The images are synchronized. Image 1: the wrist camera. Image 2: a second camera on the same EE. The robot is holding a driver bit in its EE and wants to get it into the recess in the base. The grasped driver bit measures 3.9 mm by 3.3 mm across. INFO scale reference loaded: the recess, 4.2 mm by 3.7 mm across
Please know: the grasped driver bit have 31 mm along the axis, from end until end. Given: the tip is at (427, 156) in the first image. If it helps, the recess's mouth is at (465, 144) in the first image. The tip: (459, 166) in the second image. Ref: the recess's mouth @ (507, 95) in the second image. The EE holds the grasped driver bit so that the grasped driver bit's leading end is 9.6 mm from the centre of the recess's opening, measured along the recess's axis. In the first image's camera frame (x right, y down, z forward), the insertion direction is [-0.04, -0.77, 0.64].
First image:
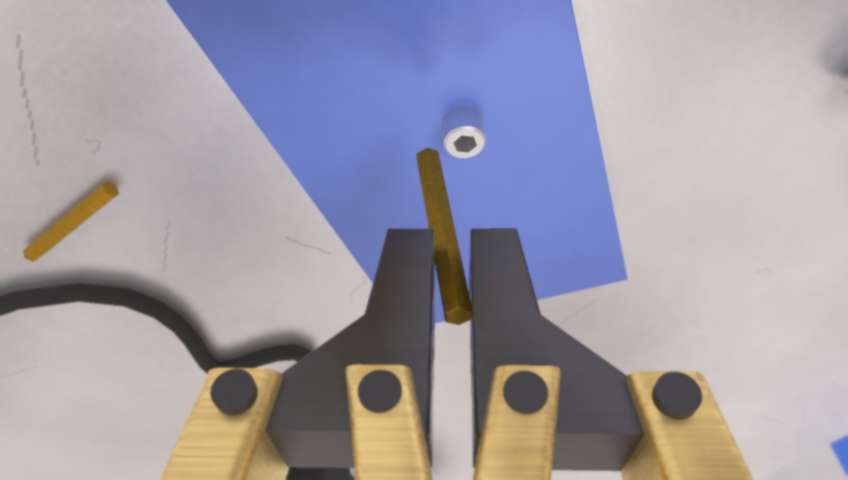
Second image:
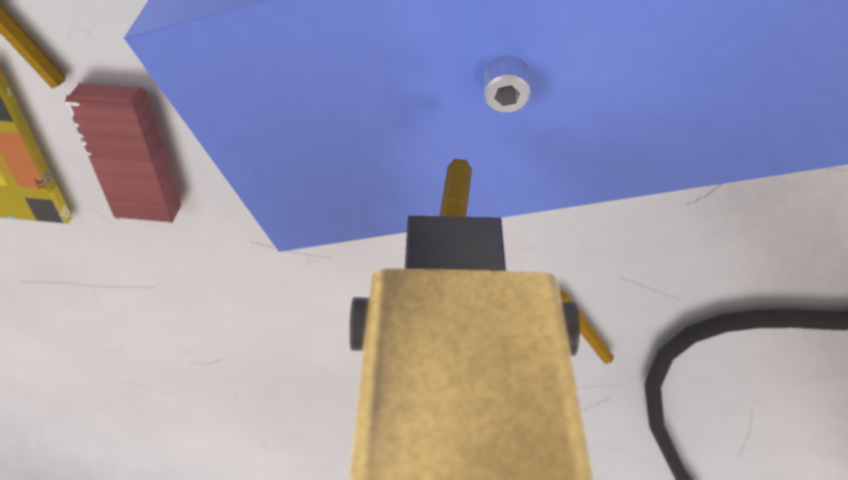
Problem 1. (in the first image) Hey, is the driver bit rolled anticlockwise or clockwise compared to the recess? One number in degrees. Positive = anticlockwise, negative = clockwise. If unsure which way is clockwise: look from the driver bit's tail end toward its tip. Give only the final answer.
-18

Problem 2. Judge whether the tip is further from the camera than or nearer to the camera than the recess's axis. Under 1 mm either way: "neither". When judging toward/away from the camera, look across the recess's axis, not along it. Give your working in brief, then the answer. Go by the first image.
The first image: tip at (427, 156), recess at (465, 144)
The second image: tip at (459, 166), recess at (507, 95)
Let g be the gap along the axis, d the offset away from the first image's camera, and s the offset to the right in the first image
s ≈ -6.2 mm
In the first image it looks 1.1 mm out along the axis: 0.68 g + 0.74 d + 0.03 s = 1.1
In the second image it looks -7.5 mm across the axis (right is positive): 1.0 d + 0.06 s = -7.5
Solving: g = 9.6 mm, d = -7.1 mm
Final answer: nearer

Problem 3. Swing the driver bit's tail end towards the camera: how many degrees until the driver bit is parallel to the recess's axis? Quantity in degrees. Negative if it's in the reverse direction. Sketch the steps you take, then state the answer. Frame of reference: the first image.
Tip at (427, 156)
30 mm back along its center line: (458, 313)
If it were straight, that would be at (437, 324)
The difference has a component of 7.2 px nearer to the camera
At about 4.45 px/mm, that's 7.2 / 4.45 = 1.6 mm
Its tail end leans asin(1.6 / 30) = 3° that way, so its tip points further from the camera
Final answer: -3
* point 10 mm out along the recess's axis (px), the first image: (470, 186)
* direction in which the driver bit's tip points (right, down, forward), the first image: [-0.12, -0.72, 0.68]
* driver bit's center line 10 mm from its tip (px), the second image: (453, 209)
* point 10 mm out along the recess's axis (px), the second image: (508, 137)
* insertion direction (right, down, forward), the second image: [0.07, -0.76, 0.65]
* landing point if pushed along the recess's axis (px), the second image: (461, 126)
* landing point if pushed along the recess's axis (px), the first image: (424, 115)

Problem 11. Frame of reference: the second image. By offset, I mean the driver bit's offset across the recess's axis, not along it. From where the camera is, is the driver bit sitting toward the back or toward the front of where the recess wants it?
back

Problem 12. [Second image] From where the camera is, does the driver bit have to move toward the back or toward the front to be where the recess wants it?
front

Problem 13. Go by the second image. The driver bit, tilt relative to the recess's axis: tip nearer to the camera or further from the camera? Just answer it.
further

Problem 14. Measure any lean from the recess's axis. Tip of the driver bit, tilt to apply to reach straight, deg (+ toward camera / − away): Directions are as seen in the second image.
5°
